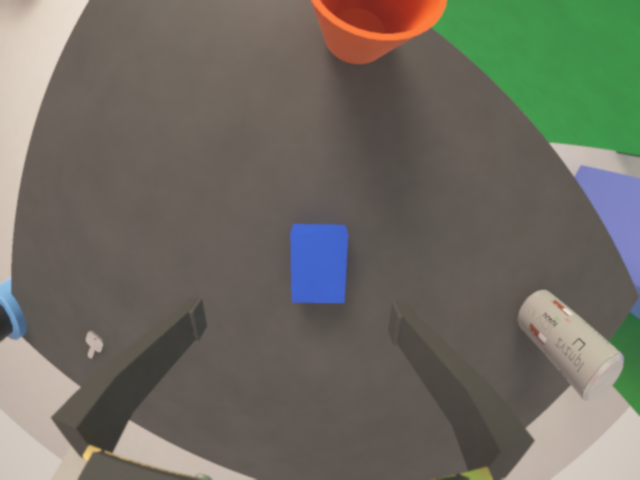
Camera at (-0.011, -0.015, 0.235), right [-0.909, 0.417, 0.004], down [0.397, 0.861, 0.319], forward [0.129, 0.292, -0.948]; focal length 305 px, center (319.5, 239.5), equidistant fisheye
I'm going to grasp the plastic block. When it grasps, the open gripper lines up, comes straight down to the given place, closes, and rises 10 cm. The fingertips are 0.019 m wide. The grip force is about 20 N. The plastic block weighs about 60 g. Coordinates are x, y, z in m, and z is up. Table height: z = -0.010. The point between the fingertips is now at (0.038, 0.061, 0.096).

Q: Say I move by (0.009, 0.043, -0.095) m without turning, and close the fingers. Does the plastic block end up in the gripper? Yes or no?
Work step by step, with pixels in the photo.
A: Open fingertips: (258, 297) and (373, 298)
Their height above the table: 0.011 m
Way in: clear.
The fingers overlap it by 0.015 m from their tips.
Width at the pads: 0.043 m
Once gripped, the pads press on it head-on.
Weight: about 60 g
Center of mass: (318, 263), 0.029 m horizontally from the middle of where it's gripped
The pads can hold that.
Answer: Yes

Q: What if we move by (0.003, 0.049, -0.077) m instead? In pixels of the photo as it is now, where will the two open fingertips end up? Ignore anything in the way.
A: (263, 310) and (385, 311)

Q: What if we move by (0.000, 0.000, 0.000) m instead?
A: (204, 312) and (389, 316)

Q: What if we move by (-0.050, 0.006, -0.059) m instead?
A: (295, 249) and (437, 250)

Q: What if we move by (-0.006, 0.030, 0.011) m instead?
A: (236, 360) and (418, 360)
